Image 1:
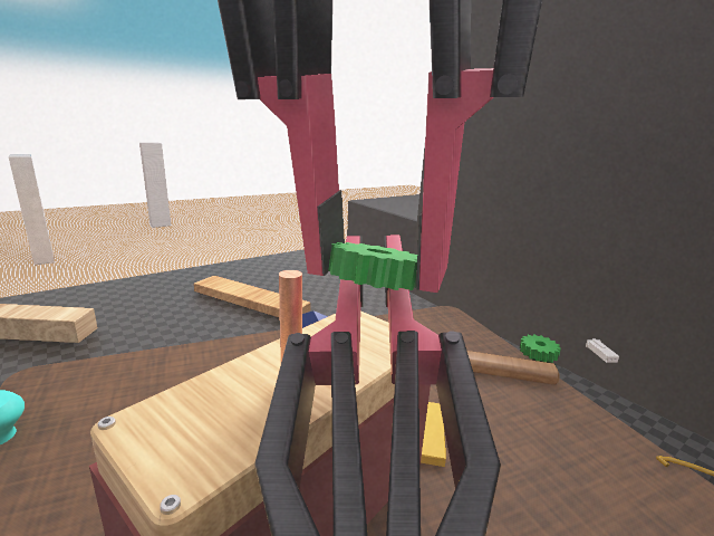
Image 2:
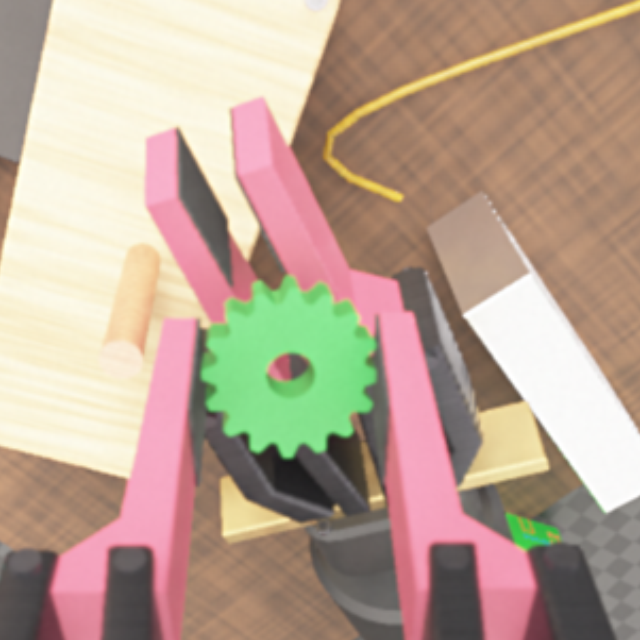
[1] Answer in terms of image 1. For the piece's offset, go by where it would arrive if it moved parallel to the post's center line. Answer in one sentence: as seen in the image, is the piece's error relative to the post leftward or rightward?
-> Its error is rightward.

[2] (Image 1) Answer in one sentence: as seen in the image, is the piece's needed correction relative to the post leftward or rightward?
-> Its needed correction is leftward.

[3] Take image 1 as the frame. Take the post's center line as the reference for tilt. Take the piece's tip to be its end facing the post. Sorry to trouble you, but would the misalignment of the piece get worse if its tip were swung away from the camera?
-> No

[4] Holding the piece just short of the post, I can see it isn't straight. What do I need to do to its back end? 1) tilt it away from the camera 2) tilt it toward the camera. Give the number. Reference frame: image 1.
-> 2

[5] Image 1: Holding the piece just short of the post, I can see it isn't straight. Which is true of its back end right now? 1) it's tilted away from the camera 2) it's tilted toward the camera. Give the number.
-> 1

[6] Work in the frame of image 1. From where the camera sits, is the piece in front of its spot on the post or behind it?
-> in front

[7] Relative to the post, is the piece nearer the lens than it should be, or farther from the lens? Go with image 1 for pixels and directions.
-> Nearer

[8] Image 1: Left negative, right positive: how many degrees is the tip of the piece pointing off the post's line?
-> -7°

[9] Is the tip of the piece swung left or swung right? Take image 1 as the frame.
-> It's swung left.
